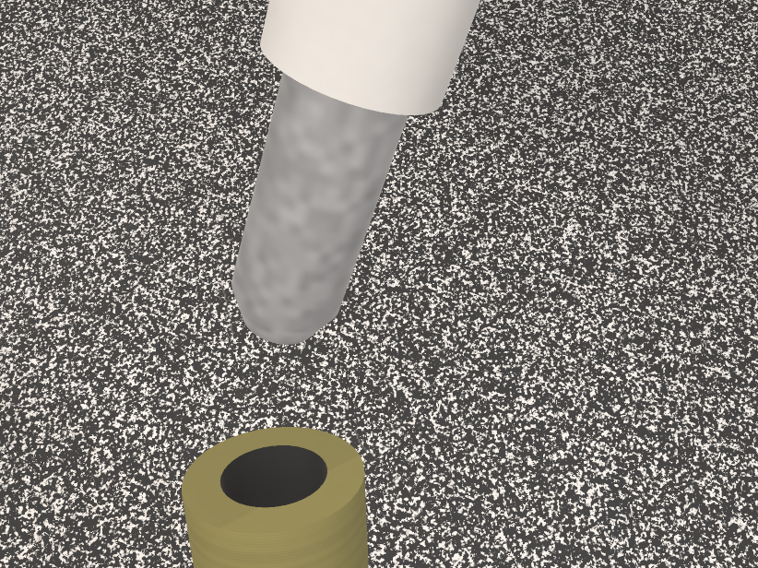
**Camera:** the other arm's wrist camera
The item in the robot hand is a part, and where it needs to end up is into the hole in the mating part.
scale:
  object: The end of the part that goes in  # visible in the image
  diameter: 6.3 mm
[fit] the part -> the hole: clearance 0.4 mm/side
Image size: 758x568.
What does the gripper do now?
Tilt the part's rear end 17° left and 15° away from the camera, pivoting on its tip. Move the part 1 mm left and 2 mm away from the camera. Then guide it straight in.

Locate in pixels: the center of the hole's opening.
(274, 474)

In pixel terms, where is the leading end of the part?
(278, 321)

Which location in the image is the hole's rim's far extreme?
(272, 445)

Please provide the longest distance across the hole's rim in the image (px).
108

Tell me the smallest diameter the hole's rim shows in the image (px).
60

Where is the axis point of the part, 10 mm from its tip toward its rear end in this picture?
(323, 170)

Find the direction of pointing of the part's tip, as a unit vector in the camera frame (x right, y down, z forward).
[-0.32, 0.76, 0.56]

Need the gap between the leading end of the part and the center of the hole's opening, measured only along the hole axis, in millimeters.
12

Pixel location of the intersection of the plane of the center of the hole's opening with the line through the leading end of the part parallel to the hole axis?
(293, 492)

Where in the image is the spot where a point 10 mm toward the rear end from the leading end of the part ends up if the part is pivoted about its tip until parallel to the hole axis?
(262, 148)
